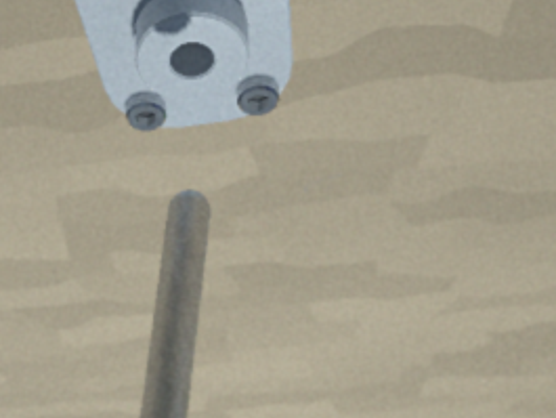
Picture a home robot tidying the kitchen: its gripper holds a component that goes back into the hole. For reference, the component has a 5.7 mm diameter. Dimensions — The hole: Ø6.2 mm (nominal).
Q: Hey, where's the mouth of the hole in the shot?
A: (191,61)
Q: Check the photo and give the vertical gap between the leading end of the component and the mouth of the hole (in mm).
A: 21.5 mm
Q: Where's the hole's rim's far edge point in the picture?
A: (192,78)
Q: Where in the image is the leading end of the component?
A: (191,194)
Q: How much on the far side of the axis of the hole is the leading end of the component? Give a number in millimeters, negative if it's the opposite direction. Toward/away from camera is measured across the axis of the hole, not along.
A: 0.4
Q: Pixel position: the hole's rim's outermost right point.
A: (214,60)
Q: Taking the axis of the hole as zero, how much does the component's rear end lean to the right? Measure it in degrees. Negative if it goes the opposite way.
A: -7
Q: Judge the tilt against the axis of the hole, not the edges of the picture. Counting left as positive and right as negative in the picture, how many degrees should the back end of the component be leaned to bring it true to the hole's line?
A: -7°
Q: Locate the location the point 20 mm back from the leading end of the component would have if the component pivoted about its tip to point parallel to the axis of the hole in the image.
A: (194,330)
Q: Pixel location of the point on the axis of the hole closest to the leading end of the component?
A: (194,192)
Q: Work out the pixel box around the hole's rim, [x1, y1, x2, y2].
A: [169, 43, 214, 78]
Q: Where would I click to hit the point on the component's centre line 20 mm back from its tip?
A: (174,329)
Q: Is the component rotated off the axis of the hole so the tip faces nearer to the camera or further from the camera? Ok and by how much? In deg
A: 0°
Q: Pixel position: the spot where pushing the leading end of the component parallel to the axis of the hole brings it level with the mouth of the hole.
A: (188,63)
